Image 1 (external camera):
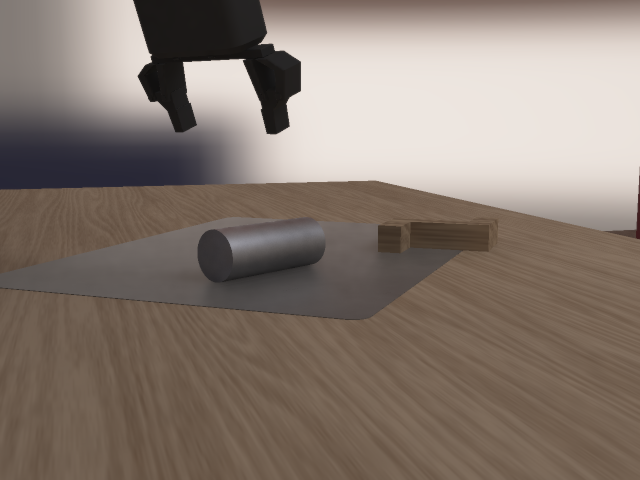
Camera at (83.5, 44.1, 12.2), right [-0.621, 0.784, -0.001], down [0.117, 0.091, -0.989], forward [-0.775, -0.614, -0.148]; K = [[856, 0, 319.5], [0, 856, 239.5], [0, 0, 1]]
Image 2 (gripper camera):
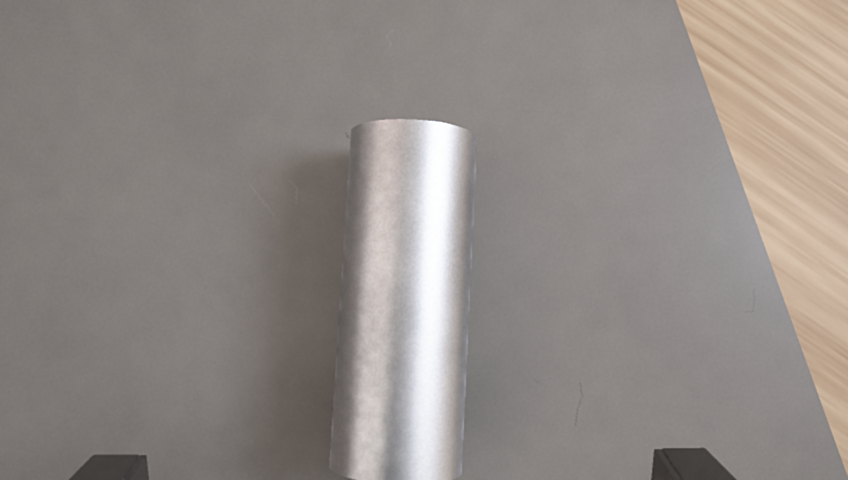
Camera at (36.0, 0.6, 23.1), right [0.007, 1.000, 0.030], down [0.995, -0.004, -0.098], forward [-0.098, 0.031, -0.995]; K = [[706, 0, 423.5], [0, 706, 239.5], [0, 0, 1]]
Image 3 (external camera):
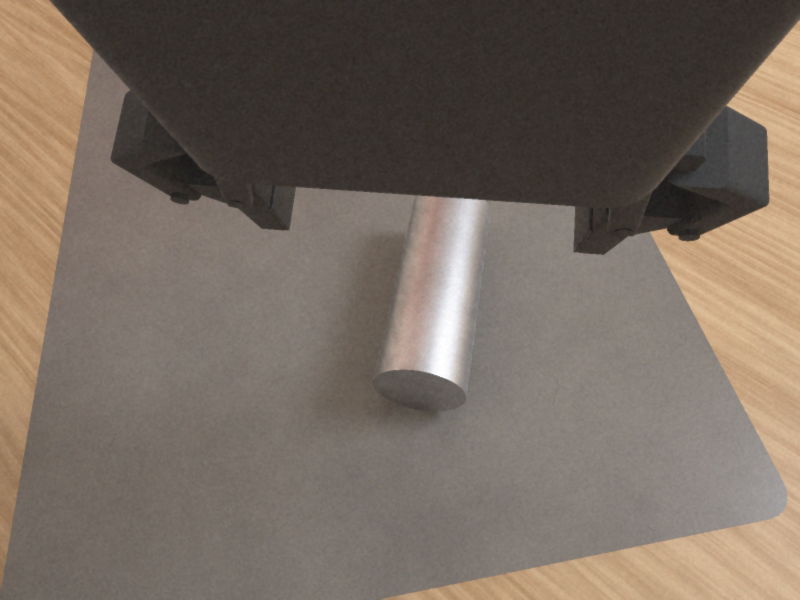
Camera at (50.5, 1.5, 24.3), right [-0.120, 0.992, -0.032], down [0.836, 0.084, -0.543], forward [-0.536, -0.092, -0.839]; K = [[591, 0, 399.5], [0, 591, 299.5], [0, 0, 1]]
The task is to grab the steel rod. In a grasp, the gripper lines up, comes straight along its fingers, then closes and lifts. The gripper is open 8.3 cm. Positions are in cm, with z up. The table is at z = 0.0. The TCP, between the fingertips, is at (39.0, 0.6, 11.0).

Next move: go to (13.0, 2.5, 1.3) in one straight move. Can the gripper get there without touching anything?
No
